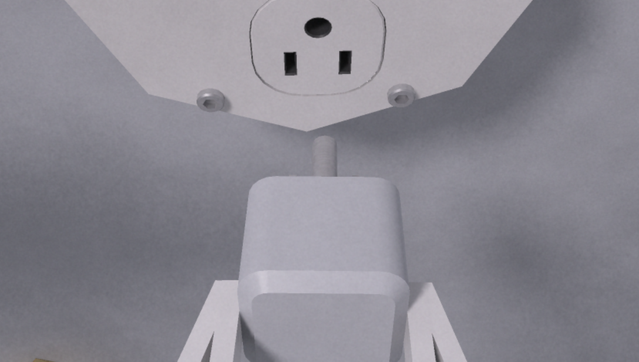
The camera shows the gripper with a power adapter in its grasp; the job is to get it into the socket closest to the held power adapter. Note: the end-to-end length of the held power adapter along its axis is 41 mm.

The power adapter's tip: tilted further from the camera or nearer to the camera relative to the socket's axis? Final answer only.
Further

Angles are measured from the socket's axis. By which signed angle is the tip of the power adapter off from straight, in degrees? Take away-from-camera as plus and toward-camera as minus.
+12.5°

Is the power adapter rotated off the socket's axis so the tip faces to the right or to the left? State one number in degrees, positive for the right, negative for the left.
2.3

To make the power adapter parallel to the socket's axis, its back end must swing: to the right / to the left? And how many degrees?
Right, 2.3°
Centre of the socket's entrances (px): [317, 47]
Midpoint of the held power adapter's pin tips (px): [324, 166]
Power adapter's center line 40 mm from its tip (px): [323, 330]
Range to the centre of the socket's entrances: 17.2 cm
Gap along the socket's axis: 33.9 mm
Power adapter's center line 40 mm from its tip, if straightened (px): [334, 356]
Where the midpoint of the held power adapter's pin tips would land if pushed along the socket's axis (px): [318, 46]
